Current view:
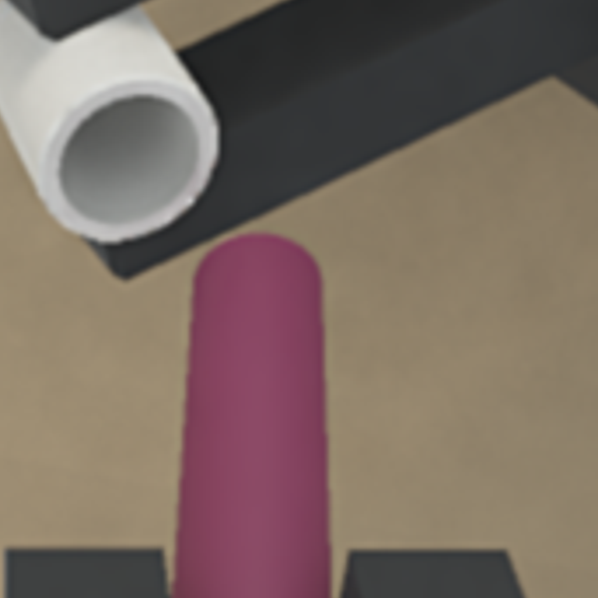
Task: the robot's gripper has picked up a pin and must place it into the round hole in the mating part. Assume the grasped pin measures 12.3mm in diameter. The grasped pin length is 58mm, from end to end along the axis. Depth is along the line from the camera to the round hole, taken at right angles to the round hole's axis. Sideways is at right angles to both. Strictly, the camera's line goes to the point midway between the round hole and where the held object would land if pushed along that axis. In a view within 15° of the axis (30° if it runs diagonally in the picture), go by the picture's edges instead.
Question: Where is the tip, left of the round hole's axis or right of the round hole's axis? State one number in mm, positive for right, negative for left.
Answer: 4.0

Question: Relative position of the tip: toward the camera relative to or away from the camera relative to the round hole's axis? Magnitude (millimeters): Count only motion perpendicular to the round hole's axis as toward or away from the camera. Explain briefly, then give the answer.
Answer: Tip at (257, 286), round hole at (129, 161)
Gap along the axis ≈ 2.3 mm
Pushed straight in, it lands at (248, 273)
Its miss has a component of 157.3 px away from the camera
Scale that way ≈ 8.5 px/mm
Offset = 157.3 / 8.5 = 18.5 mm
Answer: 18.5 mm away
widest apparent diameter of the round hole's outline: 150 px
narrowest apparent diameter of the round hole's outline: 120 px
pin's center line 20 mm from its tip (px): (254, 422)
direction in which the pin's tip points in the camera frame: [0.13, -0.67, 0.73]
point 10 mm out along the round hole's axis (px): (164, 221)
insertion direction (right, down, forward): [-0.23, -0.65, 0.73]
